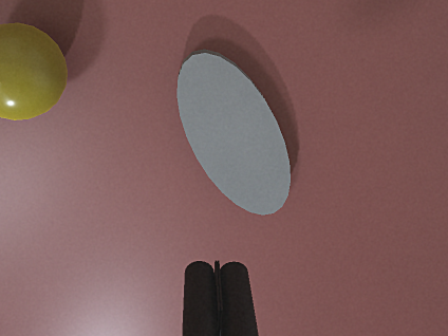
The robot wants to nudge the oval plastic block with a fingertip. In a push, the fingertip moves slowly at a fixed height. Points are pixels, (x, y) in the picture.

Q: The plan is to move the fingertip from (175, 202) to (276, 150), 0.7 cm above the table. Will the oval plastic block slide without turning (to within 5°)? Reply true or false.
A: false
